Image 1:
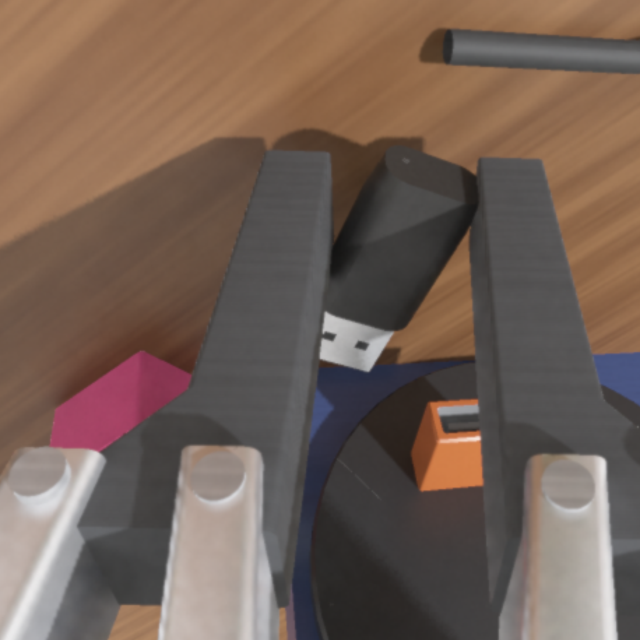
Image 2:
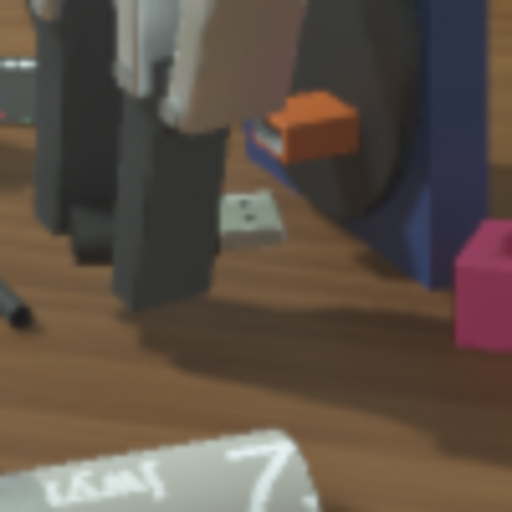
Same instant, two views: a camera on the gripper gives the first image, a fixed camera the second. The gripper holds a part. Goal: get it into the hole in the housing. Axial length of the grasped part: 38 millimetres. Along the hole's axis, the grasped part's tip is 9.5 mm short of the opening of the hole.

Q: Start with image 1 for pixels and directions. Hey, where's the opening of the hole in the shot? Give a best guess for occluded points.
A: (476, 417)

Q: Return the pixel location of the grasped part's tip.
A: (333, 351)

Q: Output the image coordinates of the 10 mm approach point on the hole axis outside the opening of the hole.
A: (490, 382)

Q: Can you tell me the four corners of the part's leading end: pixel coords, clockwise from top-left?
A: (298, 330), (370, 350), (368, 373), (295, 353)

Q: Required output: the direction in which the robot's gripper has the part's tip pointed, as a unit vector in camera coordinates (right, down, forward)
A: [-0.40, 0.71, 0.58]

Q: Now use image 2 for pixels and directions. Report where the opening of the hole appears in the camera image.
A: (268, 133)

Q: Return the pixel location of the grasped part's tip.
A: (276, 218)

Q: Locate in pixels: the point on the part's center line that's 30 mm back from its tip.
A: (116, 231)

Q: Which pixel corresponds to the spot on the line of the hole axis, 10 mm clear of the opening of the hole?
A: (220, 142)

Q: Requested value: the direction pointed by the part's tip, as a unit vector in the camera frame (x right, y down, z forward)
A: [0.98, -0.08, 0.17]

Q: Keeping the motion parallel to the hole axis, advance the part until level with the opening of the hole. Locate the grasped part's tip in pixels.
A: (323, 210)

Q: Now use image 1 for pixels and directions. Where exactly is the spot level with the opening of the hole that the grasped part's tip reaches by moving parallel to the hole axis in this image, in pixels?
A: (327, 387)

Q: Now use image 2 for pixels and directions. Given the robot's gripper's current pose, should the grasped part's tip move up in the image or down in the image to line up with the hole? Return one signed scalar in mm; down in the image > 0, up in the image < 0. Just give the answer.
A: -16.1

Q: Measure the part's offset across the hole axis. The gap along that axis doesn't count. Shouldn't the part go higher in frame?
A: Yes

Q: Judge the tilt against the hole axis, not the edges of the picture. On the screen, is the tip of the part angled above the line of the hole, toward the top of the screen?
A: No

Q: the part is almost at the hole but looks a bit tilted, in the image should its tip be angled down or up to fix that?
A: its tip should be angled up.

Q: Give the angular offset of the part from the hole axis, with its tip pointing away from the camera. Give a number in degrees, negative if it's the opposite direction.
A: -12

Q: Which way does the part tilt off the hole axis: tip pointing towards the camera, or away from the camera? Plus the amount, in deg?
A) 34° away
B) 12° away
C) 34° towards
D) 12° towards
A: D

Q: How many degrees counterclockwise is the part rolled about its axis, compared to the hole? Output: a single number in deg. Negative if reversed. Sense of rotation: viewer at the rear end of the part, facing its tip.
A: -12

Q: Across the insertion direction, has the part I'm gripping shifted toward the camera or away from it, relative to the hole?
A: It has shifted toward the camera.

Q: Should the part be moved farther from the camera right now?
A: Yes

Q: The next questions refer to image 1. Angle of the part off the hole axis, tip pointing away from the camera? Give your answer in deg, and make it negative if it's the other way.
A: -5

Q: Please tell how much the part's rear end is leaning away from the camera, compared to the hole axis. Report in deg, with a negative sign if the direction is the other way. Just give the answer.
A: 5
